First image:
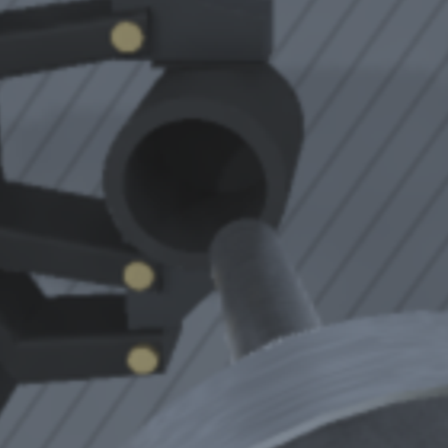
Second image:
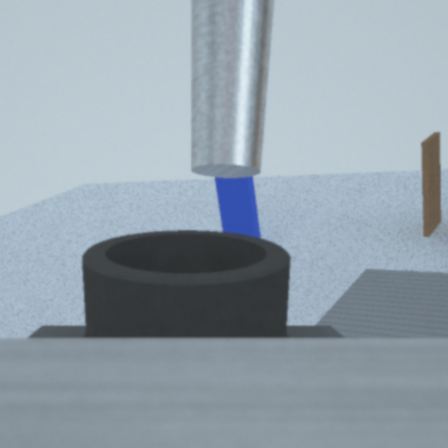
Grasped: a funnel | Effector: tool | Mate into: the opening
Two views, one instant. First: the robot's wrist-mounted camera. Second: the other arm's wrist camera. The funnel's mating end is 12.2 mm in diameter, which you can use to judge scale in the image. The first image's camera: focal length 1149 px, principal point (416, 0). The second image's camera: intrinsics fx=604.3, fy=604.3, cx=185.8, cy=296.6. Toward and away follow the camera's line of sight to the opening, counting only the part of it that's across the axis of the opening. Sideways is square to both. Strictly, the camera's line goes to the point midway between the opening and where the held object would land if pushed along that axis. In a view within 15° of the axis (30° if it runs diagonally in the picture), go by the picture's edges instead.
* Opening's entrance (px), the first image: (195, 186)
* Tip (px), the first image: (244, 251)
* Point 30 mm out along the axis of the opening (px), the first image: (148, 285)
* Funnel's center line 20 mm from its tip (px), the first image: (271, 326)
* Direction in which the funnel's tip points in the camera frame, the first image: [-0.30, -0.27, 0.92]
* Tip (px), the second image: (225, 171)
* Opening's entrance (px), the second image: (186, 251)
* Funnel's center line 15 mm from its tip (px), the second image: (230, 63)
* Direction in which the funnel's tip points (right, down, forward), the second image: [-0.04, 1.00, 0.02]
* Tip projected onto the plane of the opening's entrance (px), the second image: (224, 236)
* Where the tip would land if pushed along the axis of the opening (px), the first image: (253, 222)
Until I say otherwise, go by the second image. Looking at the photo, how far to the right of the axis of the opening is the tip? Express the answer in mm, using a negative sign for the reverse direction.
+5.2
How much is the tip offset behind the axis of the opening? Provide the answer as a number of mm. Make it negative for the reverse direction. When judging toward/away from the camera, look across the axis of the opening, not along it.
+8.7
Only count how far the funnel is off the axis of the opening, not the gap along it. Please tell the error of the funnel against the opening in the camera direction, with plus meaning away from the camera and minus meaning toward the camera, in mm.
+8.7 mm
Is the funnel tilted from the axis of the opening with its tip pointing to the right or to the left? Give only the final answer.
Left
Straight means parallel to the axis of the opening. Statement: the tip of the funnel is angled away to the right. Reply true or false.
false
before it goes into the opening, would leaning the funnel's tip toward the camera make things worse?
yes
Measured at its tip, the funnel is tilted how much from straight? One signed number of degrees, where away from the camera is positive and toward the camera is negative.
-17.6°
